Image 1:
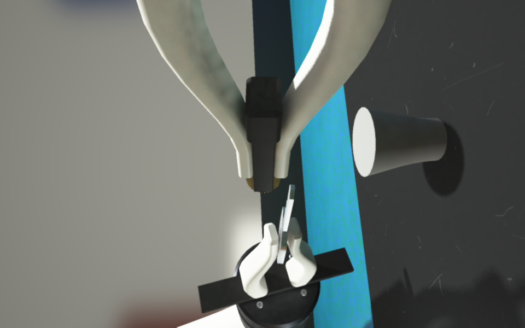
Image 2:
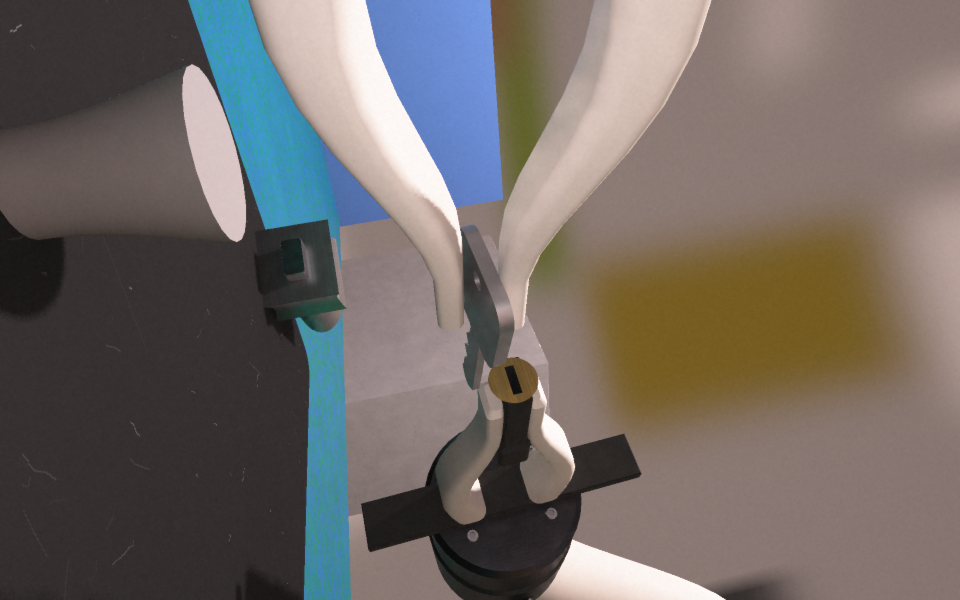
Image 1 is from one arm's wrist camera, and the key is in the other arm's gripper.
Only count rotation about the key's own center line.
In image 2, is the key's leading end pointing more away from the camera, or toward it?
away
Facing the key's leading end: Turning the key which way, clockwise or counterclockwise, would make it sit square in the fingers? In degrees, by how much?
20° counterclockwise
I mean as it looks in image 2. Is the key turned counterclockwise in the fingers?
yes
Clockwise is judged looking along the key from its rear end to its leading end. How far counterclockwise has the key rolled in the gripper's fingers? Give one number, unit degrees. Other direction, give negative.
20
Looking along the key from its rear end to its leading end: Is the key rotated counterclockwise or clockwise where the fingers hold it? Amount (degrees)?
20° counterclockwise
